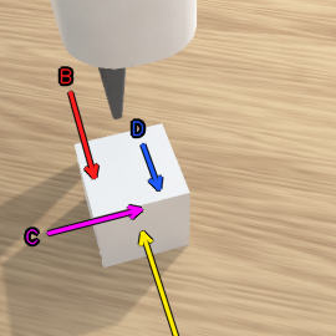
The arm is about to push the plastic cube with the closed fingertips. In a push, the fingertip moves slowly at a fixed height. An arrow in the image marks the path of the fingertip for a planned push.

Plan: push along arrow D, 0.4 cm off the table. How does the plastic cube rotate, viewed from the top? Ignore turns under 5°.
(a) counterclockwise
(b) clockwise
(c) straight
b
